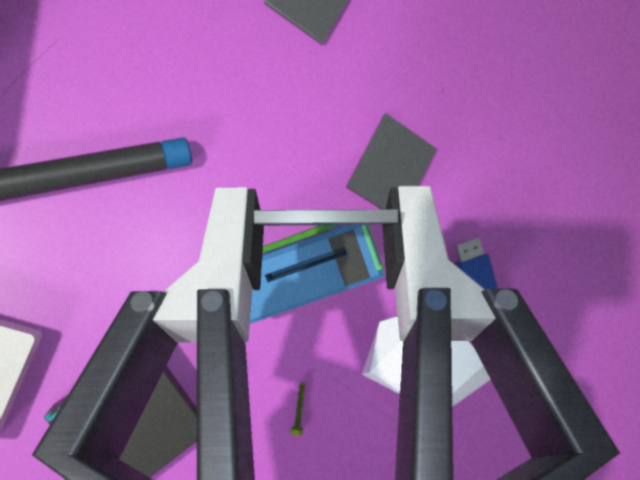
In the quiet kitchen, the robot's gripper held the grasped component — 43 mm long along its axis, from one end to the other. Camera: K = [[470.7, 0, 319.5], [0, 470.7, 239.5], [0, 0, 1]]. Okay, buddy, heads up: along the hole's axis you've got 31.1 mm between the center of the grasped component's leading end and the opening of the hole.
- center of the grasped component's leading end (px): (319,220)
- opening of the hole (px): (306,264)
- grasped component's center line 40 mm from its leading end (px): (325,216)
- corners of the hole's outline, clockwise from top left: (264,274), (344,246), (347,254), (267,282)
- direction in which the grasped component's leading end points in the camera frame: [-0.04, -0.02, 1.00]
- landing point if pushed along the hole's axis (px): (319,218)
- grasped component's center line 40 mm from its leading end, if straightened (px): (318,226)

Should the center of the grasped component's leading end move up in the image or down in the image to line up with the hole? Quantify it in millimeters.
down, 18 mm

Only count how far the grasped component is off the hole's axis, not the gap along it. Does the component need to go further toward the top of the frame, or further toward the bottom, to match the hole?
Further toward the bottom

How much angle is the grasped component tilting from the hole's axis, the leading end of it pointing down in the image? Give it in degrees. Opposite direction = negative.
3

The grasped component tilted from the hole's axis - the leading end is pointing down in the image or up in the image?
down

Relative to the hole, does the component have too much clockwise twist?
Yes.

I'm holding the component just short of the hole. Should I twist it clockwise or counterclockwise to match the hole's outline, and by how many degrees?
Counterclockwise, 19 degrees.

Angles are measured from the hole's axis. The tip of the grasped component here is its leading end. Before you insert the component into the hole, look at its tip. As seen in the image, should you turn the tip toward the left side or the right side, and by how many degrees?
The right side, 3 degrees

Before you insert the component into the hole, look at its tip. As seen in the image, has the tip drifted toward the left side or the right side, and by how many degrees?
The left side, 3 degrees
